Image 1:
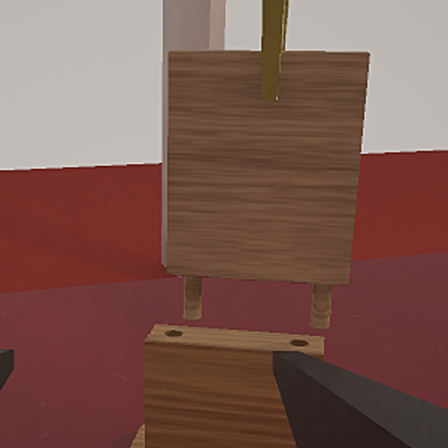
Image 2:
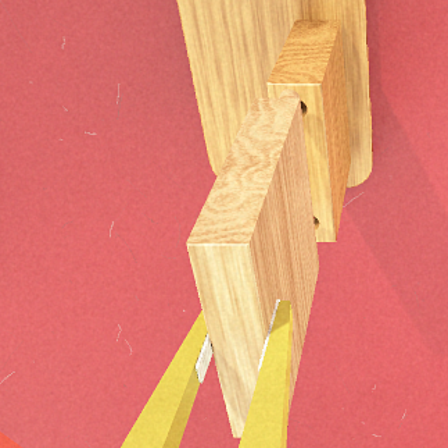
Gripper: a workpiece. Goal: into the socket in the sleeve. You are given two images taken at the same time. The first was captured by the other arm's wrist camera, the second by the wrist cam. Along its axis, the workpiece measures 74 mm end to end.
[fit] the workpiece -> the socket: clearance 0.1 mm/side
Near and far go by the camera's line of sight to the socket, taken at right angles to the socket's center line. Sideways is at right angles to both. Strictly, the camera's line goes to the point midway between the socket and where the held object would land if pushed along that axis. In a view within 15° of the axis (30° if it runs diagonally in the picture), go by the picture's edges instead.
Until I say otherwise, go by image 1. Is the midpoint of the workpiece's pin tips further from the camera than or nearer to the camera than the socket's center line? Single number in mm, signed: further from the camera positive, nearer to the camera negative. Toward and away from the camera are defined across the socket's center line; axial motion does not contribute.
-0.2
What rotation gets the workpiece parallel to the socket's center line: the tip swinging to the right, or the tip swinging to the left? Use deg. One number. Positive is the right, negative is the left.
0
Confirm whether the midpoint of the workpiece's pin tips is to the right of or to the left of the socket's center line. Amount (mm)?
right, 5.5 mm
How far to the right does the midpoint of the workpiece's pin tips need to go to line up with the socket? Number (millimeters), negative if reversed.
-5.5
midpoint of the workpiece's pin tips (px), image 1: (255,323)
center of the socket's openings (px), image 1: (235,338)
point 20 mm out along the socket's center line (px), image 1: (238,272)
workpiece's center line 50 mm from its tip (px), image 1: (263,147)
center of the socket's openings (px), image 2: (303,169)
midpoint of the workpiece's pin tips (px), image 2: (298,160)
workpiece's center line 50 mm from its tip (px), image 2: (263,273)
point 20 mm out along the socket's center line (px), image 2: (292,207)
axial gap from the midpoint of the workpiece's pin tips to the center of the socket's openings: 5.0 mm
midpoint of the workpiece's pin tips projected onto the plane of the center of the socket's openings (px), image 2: (300,151)
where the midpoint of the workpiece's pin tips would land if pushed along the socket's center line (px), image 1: (254,339)
